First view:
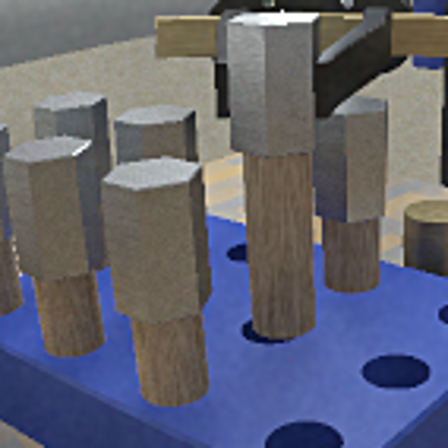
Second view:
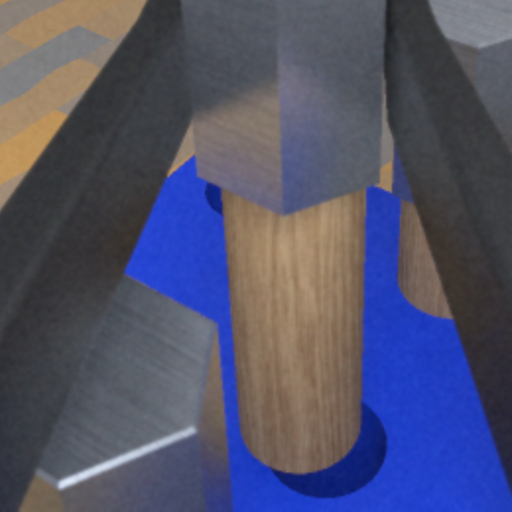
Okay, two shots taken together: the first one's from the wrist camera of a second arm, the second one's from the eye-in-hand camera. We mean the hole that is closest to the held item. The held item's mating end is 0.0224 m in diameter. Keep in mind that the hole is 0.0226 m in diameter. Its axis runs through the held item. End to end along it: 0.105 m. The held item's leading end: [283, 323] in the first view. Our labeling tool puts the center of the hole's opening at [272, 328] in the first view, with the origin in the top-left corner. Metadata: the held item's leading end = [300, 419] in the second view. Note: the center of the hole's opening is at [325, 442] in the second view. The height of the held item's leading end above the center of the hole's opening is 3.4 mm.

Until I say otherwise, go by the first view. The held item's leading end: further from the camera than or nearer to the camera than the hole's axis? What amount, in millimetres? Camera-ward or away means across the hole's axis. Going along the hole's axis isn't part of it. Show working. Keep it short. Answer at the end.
The first view: tip at [283, 323], hole at [272, 328]
The second view: tip at [300, 419], hole at [325, 442]
Let g be the gap along the axis, d the offset away from the first view's camera, and s the offset to the right in the first view
s ≈ 4.2 mm
In the first view it looks 1.5 mm out along the axis: 0.89 g + 0.46 d = 1.5
In the second view it looks 4.0 mm out along the axis: 0.58 g - 0.81 d - 0.11 s = 4.0
Solving: g = 3.3 mm, d = -3.1 mm
=> Nearer, 3.1 mm

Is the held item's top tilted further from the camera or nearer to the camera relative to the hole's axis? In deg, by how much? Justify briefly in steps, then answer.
If it were straight, the held item would be seen about 63° from end-on
It's seen about 63° from end-on
Its top leans 63 - 63 = 0°
=> 0°
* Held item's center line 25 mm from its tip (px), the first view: [280, 257]
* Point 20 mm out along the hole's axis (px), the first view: [269, 277]
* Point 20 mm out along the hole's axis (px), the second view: [325, 370]
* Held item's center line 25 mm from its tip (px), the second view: [297, 326]
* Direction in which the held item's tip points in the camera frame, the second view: [0.00, 0.83, 0.55]
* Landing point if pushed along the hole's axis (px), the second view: [300, 430]
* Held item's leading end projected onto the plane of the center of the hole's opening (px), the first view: [284, 332]
